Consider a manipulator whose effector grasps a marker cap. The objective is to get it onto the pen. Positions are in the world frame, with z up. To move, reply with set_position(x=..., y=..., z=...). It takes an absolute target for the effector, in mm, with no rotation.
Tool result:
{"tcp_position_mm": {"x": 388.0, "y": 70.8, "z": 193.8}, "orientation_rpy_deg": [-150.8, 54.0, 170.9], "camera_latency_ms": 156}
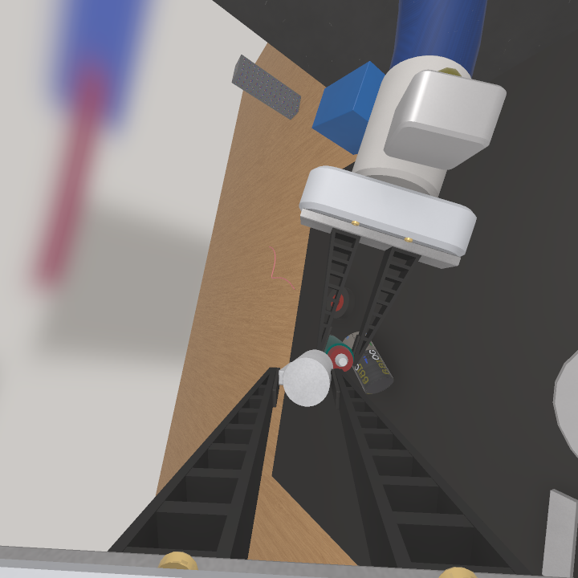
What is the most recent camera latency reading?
156 ms
